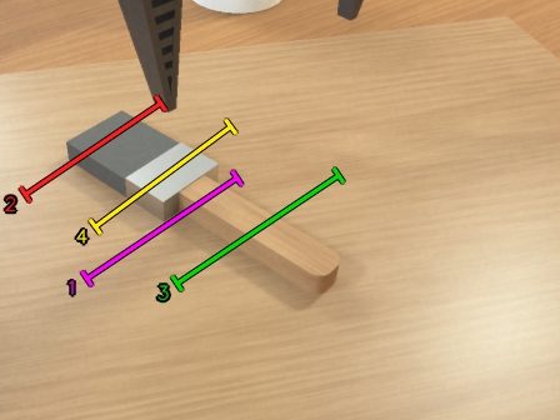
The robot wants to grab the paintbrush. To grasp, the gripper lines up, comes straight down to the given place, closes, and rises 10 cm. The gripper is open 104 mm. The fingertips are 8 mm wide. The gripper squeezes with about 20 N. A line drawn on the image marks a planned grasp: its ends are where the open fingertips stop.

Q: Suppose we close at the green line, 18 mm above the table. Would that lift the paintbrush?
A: No.
